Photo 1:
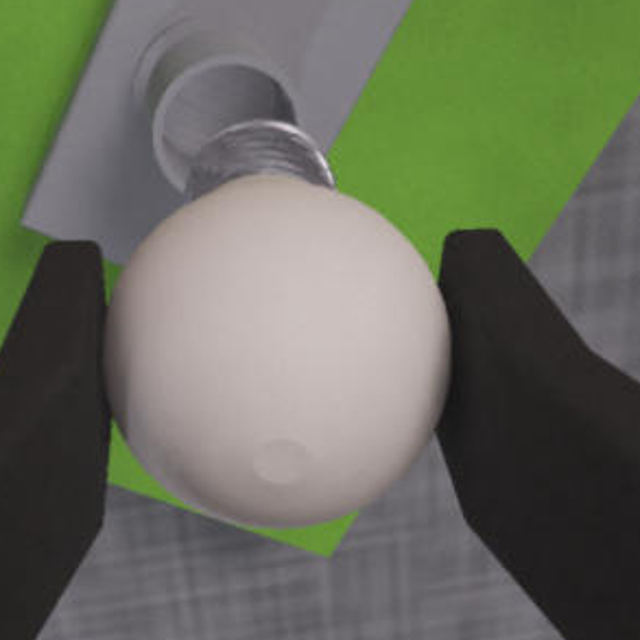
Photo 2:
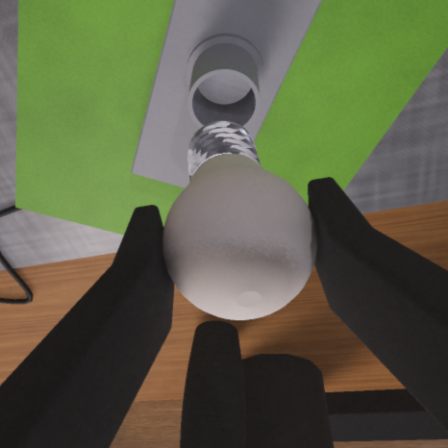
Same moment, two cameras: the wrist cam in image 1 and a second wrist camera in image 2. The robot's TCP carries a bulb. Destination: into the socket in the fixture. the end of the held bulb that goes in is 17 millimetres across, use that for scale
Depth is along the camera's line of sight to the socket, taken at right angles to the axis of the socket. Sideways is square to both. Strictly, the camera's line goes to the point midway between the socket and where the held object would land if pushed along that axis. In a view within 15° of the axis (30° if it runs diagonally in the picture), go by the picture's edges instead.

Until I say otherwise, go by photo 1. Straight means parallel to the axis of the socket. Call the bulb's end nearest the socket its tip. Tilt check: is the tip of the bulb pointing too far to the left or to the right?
right
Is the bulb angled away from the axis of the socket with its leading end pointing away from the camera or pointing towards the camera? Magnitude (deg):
0 degrees
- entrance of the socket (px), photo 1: (229, 132)
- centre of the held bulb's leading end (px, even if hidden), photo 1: (259, 187)
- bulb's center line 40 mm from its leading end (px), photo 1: (275, 386)
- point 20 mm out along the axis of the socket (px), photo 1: (252, 180)
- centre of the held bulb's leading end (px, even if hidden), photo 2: (220, 150)
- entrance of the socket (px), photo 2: (223, 104)
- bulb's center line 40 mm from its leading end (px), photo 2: (241, 260)
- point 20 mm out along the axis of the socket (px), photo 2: (222, 143)
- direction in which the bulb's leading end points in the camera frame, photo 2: [-0.04, -0.64, 0.77]
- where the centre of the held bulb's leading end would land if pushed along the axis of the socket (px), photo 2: (222, 104)
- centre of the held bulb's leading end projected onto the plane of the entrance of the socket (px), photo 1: (232, 131)
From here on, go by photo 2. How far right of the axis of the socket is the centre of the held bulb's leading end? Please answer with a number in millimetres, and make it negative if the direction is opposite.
-0.4
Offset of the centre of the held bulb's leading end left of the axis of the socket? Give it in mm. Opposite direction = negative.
0.4
